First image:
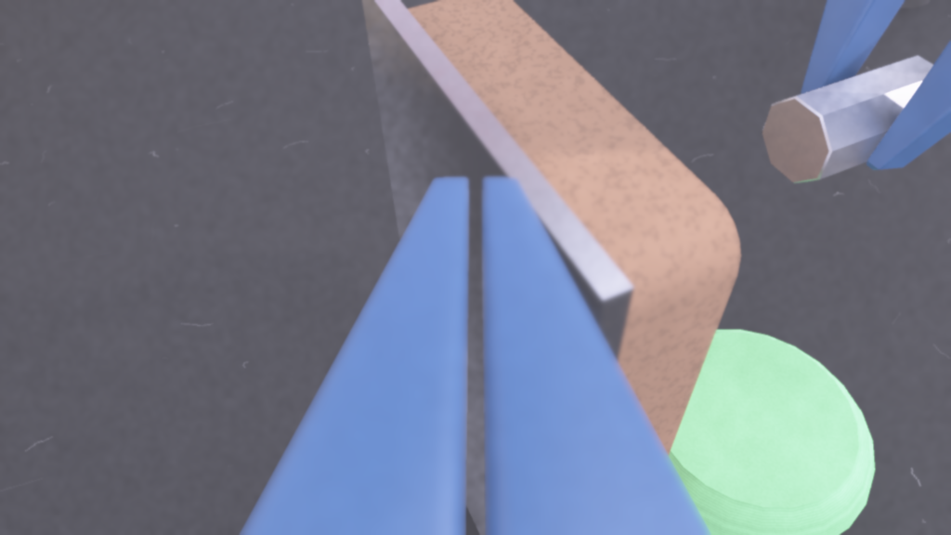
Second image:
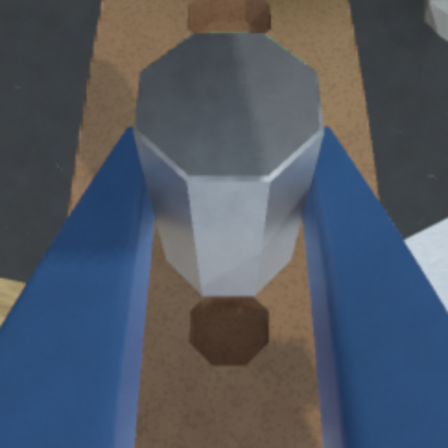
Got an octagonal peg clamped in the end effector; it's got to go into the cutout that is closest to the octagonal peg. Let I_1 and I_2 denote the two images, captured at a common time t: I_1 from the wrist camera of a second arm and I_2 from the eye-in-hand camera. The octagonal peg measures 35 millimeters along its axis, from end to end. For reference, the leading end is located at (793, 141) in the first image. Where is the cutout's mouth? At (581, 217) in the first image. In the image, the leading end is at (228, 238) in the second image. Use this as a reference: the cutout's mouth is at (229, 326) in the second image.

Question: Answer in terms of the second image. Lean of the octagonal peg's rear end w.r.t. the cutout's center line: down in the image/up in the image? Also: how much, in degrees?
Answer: 0 degrees
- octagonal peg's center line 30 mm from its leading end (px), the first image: (897, 104)
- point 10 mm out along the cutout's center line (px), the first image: (624, 202)
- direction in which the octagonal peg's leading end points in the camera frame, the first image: [-0.91, 0.33, -0.26]
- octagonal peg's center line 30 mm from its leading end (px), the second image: (228, 127)
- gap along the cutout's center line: 53.2 mm
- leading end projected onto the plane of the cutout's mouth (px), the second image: (229, 326)
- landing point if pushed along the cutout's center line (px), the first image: (581, 218)
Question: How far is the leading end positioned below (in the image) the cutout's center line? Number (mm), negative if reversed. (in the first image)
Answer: 0.1
